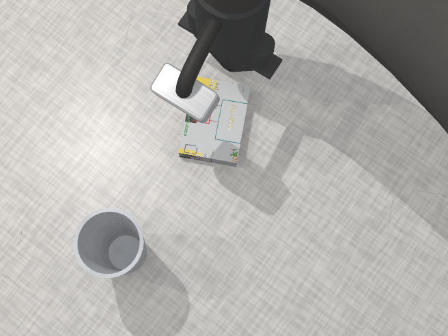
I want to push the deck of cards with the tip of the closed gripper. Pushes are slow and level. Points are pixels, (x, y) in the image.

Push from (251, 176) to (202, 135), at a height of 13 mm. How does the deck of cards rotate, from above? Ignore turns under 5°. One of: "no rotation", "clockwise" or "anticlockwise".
clockwise
